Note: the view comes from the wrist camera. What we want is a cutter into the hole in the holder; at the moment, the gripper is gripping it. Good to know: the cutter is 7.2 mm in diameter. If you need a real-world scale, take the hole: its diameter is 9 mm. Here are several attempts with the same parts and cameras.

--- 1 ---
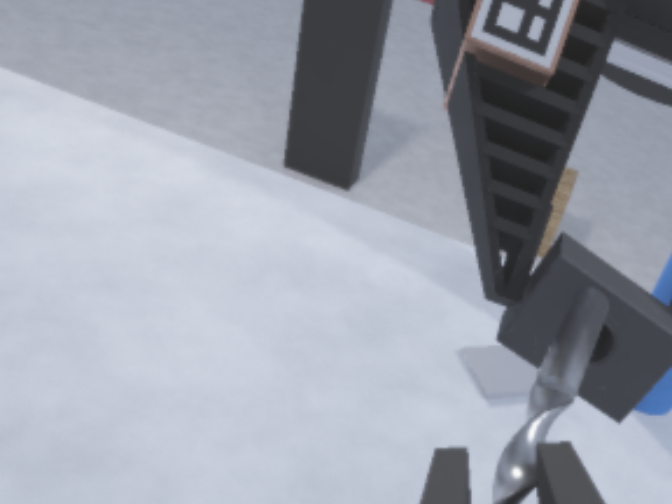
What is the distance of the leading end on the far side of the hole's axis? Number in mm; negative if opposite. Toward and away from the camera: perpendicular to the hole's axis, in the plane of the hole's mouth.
-9.4
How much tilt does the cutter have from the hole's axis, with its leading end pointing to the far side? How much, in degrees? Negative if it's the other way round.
-12.0
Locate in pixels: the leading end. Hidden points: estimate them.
(590, 302)
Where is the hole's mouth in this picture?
(590, 343)

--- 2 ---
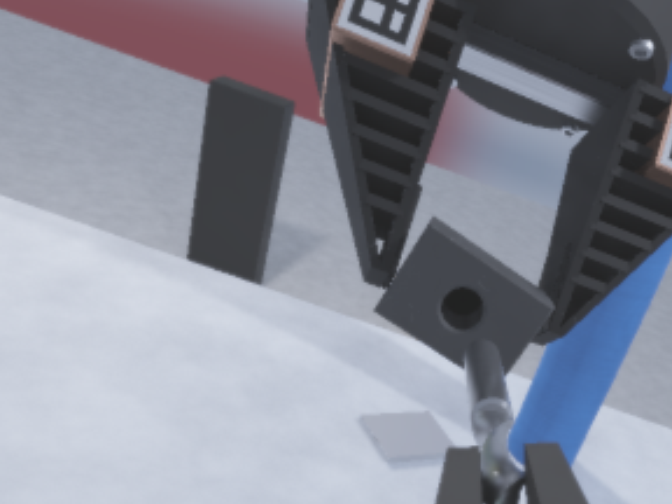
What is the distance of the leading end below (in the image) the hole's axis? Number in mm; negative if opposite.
+7.3
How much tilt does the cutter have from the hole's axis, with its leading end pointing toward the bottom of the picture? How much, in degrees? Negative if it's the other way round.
-6.7
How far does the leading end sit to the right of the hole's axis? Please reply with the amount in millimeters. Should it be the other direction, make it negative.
+3.9
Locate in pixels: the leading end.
(481, 355)
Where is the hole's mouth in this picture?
(462, 309)

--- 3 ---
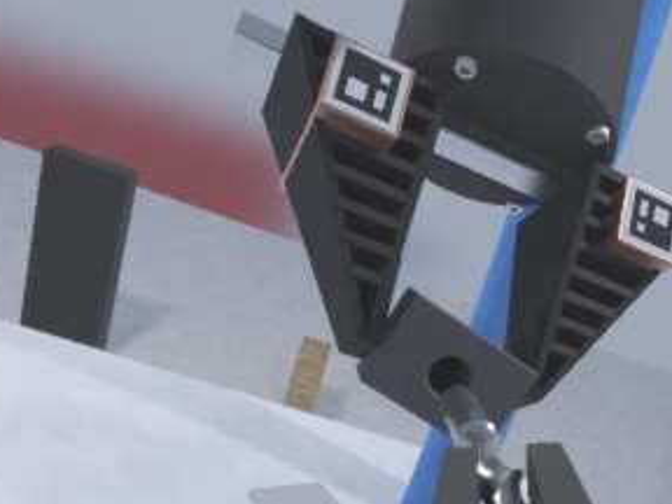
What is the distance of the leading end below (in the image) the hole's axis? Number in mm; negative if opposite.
+3.8
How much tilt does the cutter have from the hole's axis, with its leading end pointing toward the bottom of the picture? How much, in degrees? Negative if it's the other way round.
-0.2
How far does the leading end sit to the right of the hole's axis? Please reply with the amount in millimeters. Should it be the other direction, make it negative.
+0.2
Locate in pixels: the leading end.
(456, 401)
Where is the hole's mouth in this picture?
(450, 377)

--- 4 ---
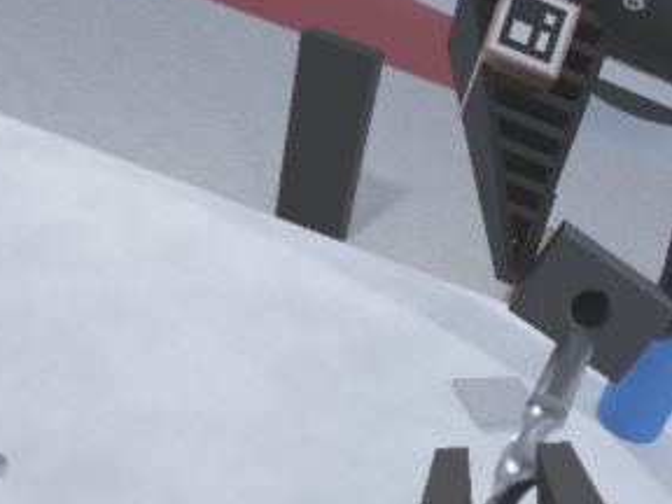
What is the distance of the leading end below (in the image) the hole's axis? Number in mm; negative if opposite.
+0.7
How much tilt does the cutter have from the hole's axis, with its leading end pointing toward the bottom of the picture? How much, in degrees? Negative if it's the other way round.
-6.0
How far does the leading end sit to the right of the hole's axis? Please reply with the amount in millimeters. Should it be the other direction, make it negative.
-4.0
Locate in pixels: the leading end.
(574, 346)
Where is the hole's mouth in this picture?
(590, 310)

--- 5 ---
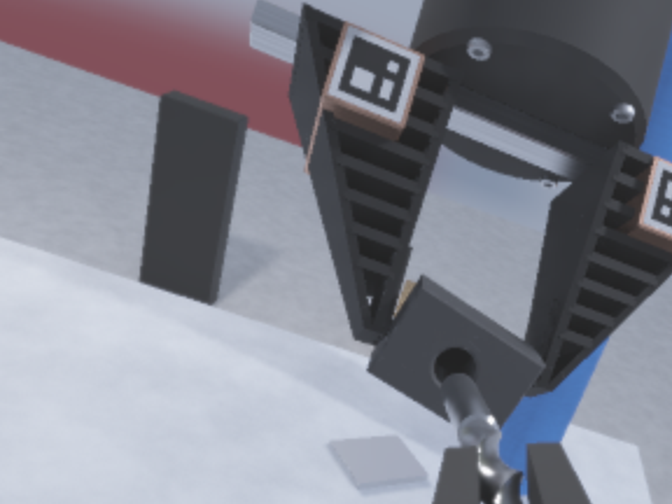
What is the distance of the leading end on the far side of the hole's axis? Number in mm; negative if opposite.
+2.3
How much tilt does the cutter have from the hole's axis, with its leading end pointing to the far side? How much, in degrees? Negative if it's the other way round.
+0.3
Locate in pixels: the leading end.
(457, 389)
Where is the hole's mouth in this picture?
(455, 369)
